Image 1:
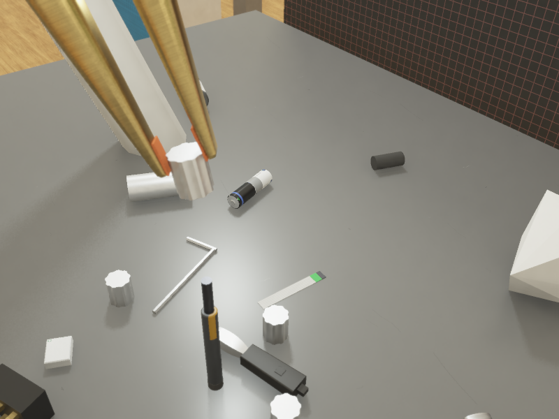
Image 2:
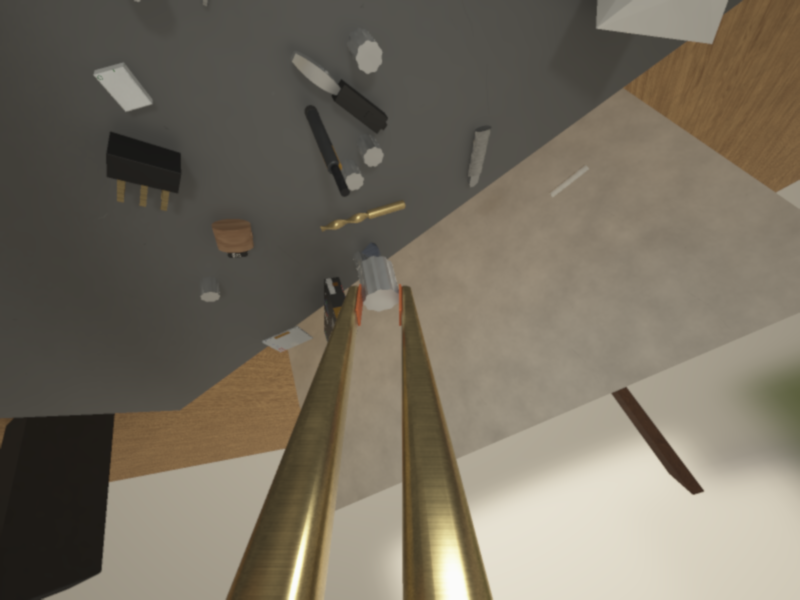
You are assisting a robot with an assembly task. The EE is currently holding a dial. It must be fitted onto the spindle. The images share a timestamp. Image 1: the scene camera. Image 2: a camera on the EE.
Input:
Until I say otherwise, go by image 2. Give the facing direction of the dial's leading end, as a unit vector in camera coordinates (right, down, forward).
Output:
[-0.20, -0.81, 0.55]
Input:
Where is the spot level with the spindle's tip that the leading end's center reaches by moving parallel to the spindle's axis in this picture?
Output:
(343, 192)
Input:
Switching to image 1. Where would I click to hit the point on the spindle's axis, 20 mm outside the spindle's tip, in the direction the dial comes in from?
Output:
(204, 253)
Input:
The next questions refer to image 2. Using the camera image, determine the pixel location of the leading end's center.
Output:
(375, 267)
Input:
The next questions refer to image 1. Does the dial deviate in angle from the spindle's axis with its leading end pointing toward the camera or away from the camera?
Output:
toward
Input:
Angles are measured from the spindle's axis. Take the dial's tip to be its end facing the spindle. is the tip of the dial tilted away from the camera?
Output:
no
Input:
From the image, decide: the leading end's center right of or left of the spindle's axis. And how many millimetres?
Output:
left, 1.1 mm
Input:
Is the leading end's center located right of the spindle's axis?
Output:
no
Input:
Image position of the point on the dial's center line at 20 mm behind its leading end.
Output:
(185, 153)
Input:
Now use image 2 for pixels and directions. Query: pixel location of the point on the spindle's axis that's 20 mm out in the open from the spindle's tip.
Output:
(354, 215)
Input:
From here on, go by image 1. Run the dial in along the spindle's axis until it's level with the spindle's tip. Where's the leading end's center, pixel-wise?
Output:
(204, 279)
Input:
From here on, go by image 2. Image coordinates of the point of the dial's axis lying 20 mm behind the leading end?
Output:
(381, 299)
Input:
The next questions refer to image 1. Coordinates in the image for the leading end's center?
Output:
(196, 190)
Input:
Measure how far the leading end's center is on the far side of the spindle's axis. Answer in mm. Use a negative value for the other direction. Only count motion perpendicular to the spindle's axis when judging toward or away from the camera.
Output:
0.8
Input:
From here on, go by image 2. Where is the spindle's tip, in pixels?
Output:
(345, 192)
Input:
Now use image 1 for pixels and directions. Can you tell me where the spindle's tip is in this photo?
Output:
(206, 280)
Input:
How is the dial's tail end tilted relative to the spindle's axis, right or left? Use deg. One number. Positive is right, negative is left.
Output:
-8.9
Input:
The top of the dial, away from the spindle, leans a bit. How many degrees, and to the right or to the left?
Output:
8.9° to the left
